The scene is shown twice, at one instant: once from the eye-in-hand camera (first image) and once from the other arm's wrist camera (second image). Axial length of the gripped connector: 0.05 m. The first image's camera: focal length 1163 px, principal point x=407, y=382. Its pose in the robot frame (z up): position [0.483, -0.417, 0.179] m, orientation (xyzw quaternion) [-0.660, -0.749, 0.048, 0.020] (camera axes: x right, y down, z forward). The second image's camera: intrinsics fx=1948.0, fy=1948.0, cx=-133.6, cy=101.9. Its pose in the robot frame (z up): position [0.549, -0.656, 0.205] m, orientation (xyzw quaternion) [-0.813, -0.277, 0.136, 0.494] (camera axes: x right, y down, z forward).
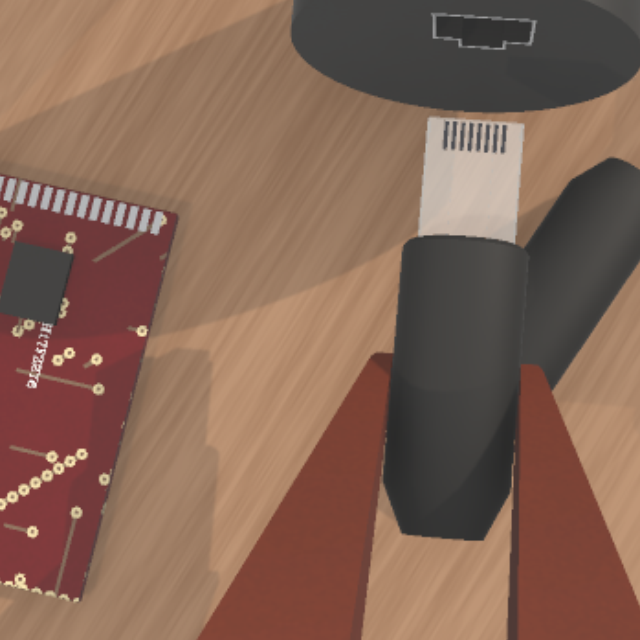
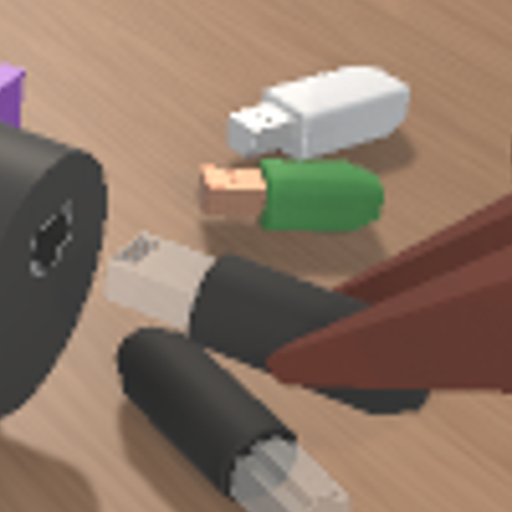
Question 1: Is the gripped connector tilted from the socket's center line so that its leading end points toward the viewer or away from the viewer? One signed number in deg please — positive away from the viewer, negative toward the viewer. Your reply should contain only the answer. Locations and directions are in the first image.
0
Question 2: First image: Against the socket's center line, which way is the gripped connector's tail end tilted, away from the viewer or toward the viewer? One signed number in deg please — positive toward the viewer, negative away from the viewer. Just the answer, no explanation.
0
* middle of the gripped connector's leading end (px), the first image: x=475, y=127
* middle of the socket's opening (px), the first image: x=483, y=29
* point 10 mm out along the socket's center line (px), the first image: x=477, y=107
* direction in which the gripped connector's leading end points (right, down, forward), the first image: [0.08, -0.99, 0.09]
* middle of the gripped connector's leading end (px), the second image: x=121, y=263
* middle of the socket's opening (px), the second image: x=51, y=237
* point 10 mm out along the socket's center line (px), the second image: x=107, y=258
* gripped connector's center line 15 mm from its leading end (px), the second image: x=208, y=296
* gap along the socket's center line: 12.5 mm
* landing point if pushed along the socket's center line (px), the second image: x=51, y=237
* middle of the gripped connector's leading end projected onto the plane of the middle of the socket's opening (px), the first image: x=483, y=29
